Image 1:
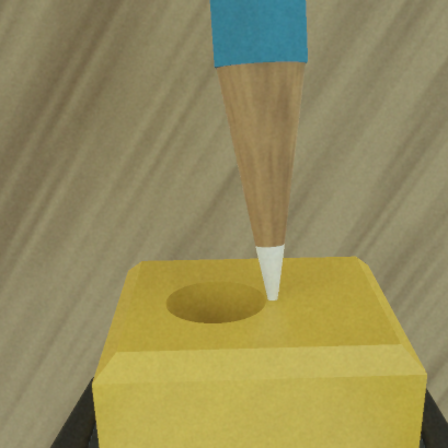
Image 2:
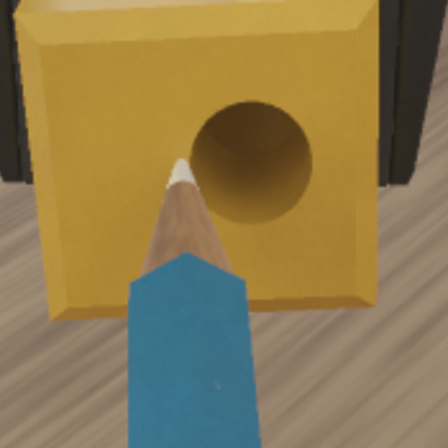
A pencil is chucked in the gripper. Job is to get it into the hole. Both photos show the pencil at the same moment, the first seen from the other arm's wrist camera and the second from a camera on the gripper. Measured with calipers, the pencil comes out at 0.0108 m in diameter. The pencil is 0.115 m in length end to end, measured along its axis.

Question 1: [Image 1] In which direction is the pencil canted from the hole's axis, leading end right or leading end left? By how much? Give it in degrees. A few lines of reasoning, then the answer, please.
Leading end at (272, 299)
20 mm back along its center line: (263, 117)
If it were straight, that would be at (274, 119)
The difference has a component of 9.4 px left
At about 9.65 px/mm, that's 9.4 / 9.65 = 1.0 mm
Its tail end leans asin(1.0 / 20) = 3° that way, so its leading end points right
Answer: 3° right

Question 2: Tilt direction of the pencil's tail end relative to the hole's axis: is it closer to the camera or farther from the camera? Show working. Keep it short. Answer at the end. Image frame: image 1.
If it were straight, the pencil would be seen about 65° from end-on
It's seen about 75° from end-on
Its tail end leans 75 - 65 = 10° farther from the camera, so its leading end points closer to the camera
Answer: farther

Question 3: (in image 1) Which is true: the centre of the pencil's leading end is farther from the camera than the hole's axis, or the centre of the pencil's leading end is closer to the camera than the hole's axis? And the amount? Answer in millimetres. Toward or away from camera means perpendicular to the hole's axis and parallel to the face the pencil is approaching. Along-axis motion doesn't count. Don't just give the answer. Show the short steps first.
Image 1: leading end at (272, 299), hole at (216, 301)
Image 2: leading end at (181, 164), hole at (251, 164)
Let g be the gap along the axis, d the offset away from image 1's camera, and s the offset to the right in image 1
s ≈ 6.4 mm
In image 1 it looks 0.0 mm out along the axis: 0.91 g + 0.42 d - 0.02 s = 0.0
In image 2 it looks -0.1 mm out along the axis: 0.3 g + 0.96 d = -0.1
Solving: g = 0.2 mm, d = -0.2 mm
Answer: 0.2 mm closer

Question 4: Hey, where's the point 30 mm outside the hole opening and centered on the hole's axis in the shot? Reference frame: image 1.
(207, 16)

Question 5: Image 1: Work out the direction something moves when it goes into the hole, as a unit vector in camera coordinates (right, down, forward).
[0.00, 0.91, 0.41]

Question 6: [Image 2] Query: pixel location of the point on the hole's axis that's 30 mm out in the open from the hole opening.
(251, 285)

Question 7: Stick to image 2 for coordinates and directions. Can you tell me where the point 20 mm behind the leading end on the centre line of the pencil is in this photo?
(186, 278)

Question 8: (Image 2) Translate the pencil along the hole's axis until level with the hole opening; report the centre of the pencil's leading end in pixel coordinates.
(181, 163)

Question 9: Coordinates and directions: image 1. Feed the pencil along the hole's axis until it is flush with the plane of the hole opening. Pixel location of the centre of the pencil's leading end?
(272, 301)

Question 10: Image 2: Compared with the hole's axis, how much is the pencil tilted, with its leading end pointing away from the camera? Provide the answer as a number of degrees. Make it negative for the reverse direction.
-10

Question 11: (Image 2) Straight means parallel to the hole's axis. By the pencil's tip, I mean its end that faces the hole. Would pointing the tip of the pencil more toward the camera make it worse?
Yes
